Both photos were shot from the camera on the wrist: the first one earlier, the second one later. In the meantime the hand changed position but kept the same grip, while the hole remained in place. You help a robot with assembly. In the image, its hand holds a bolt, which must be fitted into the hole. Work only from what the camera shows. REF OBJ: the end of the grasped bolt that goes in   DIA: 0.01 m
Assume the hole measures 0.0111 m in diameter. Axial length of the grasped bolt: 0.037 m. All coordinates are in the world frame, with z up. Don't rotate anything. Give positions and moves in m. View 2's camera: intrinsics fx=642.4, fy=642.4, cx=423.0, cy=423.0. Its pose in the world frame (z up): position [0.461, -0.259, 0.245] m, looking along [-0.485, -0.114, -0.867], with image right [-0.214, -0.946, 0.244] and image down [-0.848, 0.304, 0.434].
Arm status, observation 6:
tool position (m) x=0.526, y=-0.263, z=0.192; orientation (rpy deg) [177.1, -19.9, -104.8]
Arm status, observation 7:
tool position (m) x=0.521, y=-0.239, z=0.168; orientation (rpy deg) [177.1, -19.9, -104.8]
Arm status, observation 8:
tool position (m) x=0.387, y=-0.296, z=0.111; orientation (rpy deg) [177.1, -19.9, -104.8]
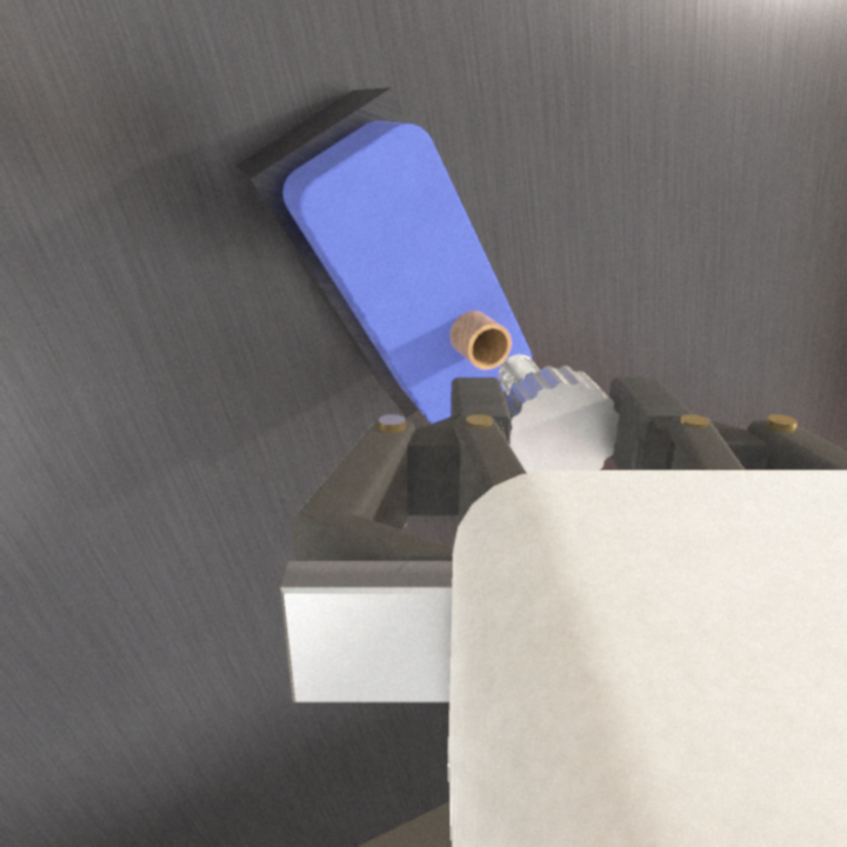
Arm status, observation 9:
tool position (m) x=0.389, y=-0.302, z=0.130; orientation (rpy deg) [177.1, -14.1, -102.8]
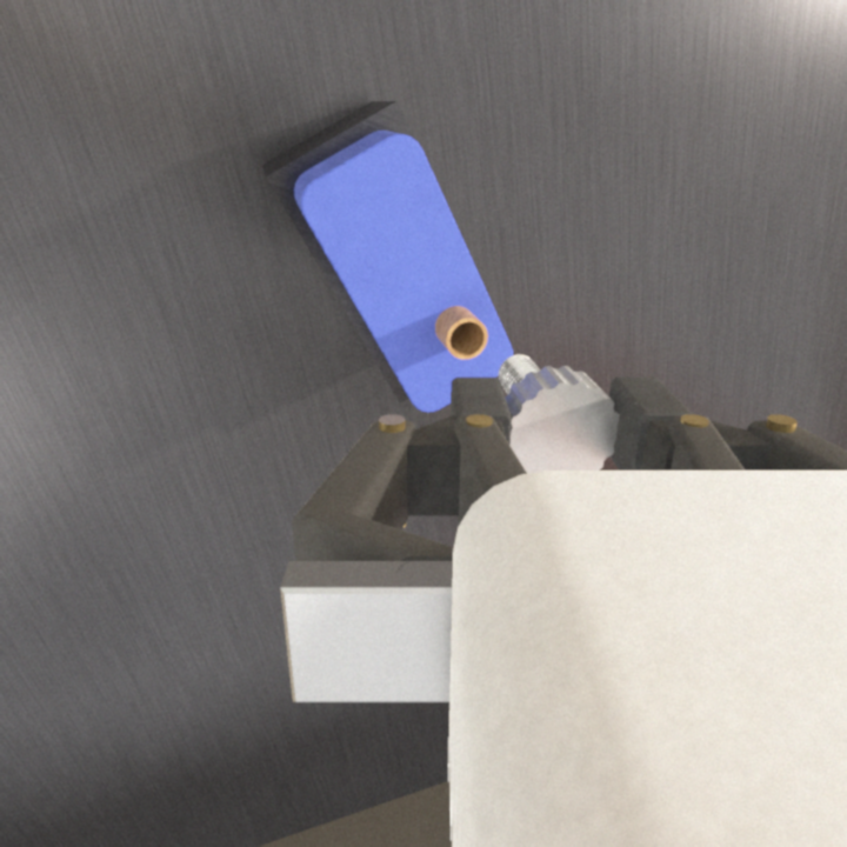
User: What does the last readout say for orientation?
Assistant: [177.1, -14.1, -102.8]
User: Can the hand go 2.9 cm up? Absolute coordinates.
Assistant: x=0.389, y=-0.302, z=0.159
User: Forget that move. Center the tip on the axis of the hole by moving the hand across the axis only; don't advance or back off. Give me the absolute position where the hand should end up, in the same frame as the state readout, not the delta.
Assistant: x=0.385, y=-0.300, z=0.130
